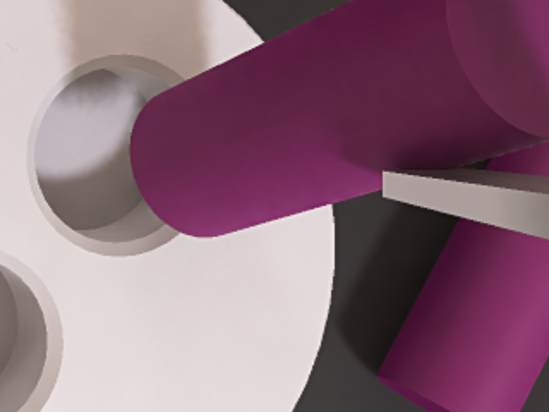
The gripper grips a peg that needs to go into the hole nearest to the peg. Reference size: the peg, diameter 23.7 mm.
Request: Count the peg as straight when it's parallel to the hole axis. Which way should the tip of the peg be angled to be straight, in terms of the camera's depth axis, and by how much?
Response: Away from the camera, 8°
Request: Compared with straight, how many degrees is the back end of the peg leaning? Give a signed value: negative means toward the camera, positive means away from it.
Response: +8°
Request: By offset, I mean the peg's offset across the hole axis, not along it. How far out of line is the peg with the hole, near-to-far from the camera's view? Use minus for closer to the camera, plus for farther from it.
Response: +7.2 mm
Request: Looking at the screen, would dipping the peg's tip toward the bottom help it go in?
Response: No
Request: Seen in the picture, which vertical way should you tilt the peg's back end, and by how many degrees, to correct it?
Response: Down, 19°
